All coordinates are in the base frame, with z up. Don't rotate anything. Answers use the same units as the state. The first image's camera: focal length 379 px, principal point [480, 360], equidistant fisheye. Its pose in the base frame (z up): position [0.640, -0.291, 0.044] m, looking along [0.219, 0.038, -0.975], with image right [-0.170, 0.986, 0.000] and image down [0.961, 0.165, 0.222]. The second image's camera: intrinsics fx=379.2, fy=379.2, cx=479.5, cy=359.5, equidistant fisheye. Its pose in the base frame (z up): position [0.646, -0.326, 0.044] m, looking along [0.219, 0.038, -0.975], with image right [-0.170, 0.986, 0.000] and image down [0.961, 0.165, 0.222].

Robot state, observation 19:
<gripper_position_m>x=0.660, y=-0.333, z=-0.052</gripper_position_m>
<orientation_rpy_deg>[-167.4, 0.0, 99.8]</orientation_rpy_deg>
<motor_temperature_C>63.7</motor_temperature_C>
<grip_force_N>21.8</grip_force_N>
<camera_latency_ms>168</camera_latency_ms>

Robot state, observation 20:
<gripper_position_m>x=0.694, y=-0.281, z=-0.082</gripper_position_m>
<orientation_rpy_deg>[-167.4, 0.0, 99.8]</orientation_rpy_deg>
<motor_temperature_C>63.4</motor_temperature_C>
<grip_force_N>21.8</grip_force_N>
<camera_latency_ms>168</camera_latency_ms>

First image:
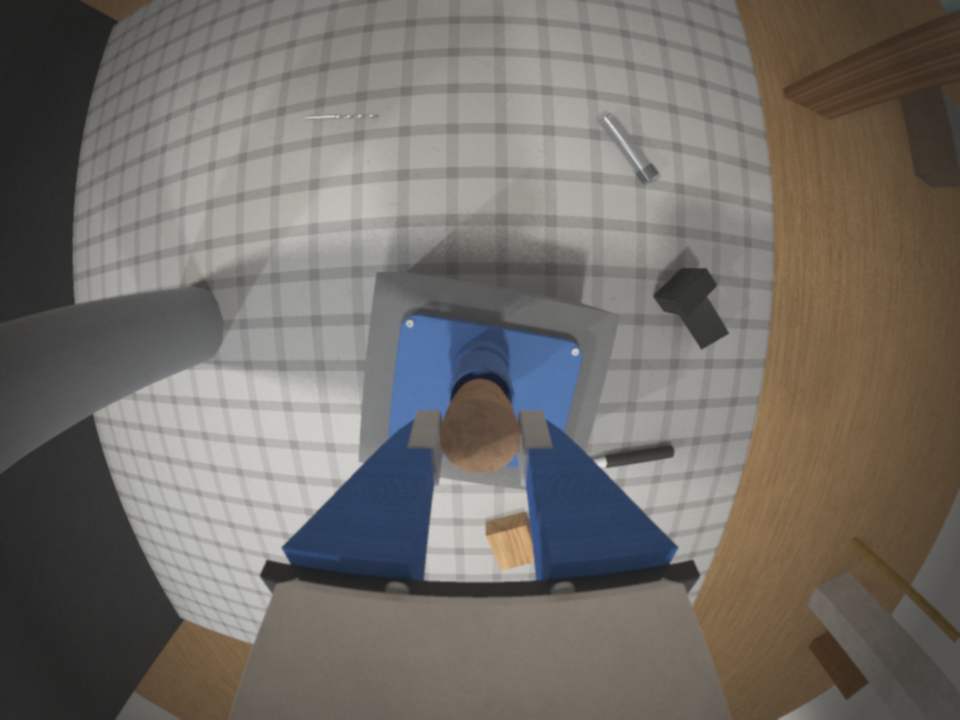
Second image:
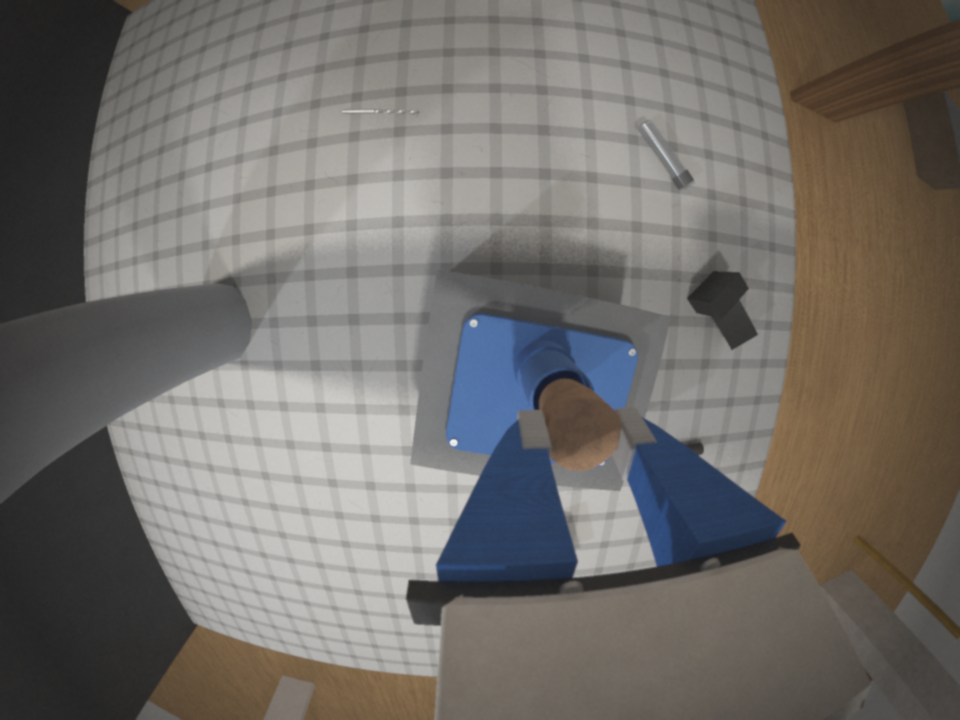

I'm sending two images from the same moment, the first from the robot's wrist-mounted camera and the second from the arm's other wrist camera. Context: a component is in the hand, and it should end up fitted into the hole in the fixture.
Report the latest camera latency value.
168 ms
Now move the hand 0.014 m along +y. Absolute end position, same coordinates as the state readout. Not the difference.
x=0.694, y=-0.267, z=-0.082
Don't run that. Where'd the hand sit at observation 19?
x=0.660, y=-0.333, z=-0.052
